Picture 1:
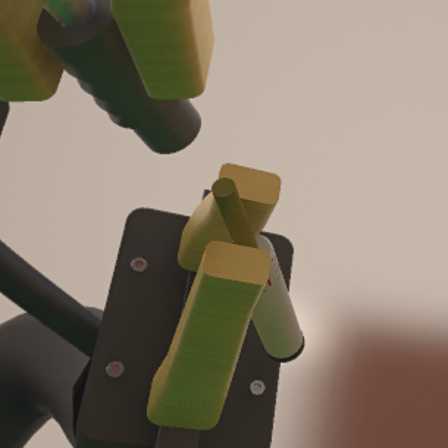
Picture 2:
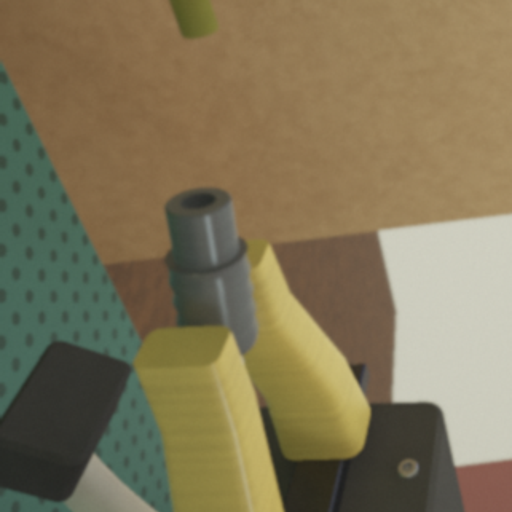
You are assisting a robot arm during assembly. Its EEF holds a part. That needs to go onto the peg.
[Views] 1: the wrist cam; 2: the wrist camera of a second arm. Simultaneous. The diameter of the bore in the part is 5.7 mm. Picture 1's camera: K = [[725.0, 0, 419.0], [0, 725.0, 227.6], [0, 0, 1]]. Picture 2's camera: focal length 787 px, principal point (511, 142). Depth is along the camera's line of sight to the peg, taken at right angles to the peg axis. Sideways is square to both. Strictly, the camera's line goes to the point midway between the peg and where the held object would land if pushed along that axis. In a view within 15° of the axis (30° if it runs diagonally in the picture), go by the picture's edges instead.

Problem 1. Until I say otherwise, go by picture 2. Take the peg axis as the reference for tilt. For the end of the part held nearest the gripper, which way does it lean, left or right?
left
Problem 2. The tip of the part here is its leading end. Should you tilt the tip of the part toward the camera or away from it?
toward
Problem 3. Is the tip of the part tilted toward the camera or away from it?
away
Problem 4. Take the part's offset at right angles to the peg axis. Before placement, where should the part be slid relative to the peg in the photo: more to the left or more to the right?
It should be slid more to the right.
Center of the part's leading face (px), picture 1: (173, 129)
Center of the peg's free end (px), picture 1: (223, 187)
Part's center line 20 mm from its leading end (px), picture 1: (112, 55)
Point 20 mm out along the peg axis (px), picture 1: (199, 126)
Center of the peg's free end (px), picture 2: (200, 30)
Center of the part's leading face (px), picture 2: (198, 201)
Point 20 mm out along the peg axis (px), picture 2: (238, 145)
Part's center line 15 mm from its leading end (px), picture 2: (210, 276)
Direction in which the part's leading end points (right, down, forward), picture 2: [0.02, -0.91, -0.41]
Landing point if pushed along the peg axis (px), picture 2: (133, 36)
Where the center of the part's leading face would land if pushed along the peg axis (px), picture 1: (215, 224)
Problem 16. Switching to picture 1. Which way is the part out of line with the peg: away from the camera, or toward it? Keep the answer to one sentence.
It is out of line toward the camera.
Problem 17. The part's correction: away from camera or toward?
Away from the camera.
